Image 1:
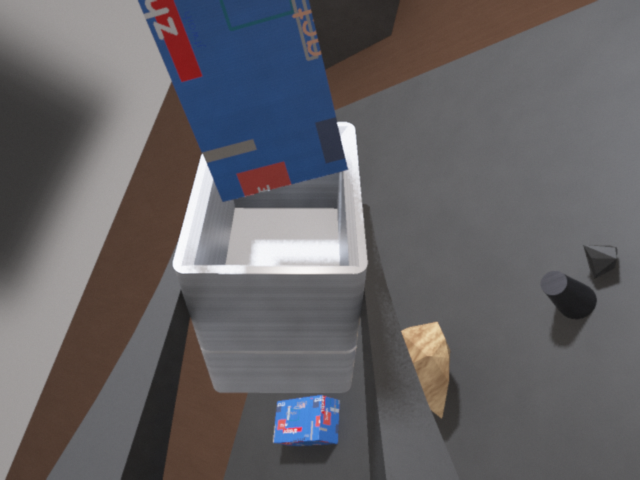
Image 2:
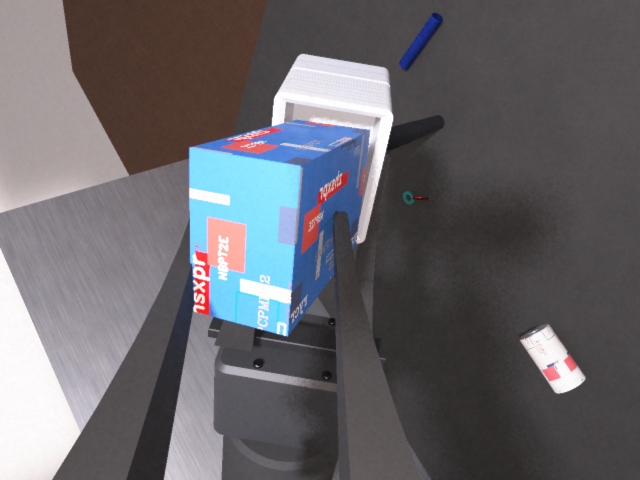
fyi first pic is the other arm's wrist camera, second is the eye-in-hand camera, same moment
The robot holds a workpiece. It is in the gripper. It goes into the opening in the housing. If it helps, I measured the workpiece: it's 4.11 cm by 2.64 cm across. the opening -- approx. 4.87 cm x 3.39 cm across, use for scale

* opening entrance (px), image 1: (277, 185)
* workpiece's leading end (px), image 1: (284, 146)
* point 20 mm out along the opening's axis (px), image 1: (272, 115)
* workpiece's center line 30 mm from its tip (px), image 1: (242, 11)
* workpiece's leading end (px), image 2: (327, 183)
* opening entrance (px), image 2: (323, 174)
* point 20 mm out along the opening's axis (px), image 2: (318, 200)
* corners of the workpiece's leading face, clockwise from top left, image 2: (296, 119), (370, 129), (356, 244), (288, 230)
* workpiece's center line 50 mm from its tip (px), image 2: (270, 224)
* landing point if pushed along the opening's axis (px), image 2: (329, 170)
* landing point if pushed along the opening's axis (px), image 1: (285, 180)

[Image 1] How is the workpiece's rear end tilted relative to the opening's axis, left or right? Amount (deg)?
left, 13°

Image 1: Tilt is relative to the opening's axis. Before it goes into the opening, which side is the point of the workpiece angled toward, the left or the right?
It's angled toward the right.

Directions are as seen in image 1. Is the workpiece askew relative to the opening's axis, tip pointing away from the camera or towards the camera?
towards

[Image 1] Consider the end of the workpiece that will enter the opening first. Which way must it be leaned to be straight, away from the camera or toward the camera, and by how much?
Away from the camera, 13°

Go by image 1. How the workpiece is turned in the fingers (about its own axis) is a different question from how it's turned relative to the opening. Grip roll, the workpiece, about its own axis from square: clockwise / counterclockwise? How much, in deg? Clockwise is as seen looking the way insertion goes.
clockwise, 4°

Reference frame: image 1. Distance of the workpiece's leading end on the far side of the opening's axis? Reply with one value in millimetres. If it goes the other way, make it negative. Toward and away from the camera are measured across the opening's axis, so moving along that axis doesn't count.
2

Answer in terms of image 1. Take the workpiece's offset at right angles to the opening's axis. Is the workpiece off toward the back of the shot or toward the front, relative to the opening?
Toward the back

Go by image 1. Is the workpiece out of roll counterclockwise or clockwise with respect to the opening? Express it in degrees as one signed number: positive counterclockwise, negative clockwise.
5

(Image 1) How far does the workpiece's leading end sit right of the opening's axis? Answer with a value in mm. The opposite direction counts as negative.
2

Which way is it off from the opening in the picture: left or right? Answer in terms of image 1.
Right

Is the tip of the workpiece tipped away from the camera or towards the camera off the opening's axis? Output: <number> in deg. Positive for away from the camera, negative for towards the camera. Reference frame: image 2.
12

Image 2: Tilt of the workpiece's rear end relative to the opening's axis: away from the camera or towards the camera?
towards

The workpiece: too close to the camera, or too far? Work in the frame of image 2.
Too close
